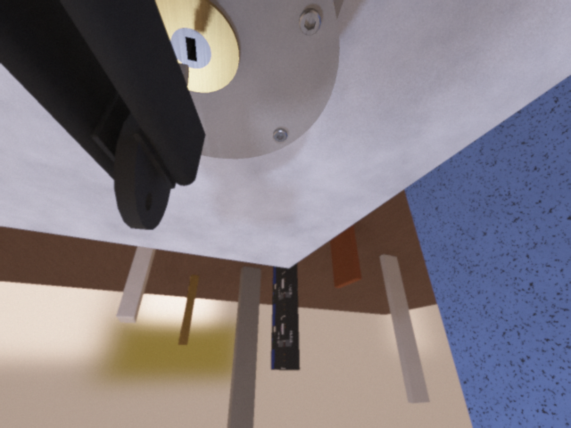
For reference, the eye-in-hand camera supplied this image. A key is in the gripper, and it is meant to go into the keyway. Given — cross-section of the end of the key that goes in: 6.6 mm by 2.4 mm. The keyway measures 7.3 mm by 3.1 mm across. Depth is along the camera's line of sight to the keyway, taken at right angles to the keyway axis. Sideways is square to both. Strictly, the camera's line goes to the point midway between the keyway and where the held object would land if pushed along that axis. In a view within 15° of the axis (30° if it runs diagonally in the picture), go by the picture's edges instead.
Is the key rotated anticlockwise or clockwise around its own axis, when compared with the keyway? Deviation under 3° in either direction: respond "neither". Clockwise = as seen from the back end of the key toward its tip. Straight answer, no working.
neither
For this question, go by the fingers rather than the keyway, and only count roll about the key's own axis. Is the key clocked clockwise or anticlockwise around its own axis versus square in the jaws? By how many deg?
Clockwise, 13°
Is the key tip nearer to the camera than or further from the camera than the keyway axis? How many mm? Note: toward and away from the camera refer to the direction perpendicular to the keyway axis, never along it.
Further, 0.1 mm
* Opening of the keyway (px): (191, 49)
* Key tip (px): (185, 67)
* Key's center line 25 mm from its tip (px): (166, 123)
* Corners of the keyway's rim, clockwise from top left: (185, 36), (195, 38), (197, 61), (187, 59)
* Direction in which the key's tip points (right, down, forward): [0.00, -0.86, 0.50]
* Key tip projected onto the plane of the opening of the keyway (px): (191, 49)
